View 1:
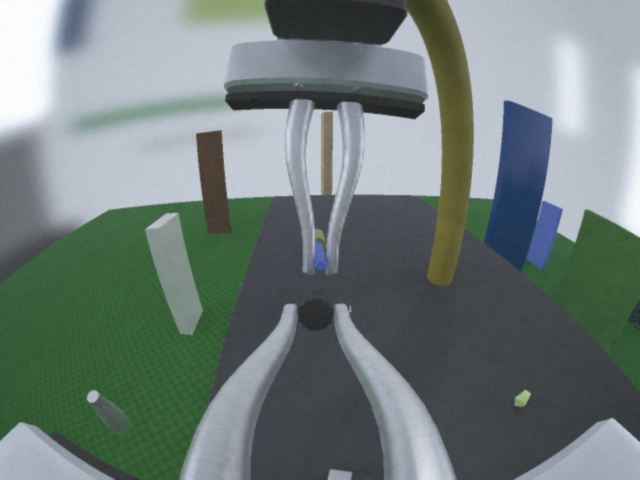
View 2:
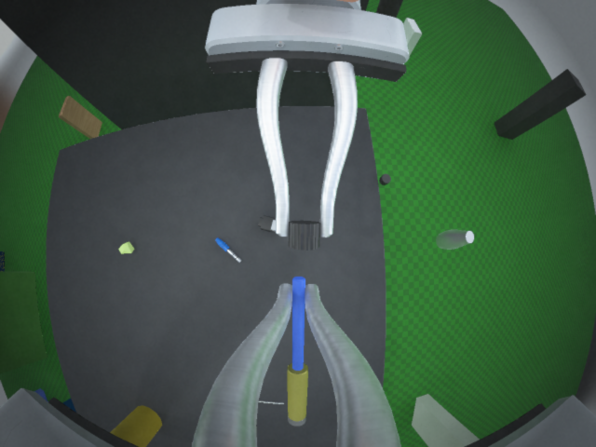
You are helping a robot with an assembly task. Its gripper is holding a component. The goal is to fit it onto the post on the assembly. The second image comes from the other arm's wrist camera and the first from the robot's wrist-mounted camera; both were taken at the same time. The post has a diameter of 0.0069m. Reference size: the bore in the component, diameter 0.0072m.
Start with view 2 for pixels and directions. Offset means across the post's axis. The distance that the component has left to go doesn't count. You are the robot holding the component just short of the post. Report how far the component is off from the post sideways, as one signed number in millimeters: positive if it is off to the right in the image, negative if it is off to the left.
+2.6 mm
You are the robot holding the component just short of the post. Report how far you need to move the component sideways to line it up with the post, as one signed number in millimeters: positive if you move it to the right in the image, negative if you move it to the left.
-2.6 mm
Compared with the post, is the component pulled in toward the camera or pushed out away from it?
Pushed out
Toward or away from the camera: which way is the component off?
Away from the camera
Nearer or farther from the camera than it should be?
farther
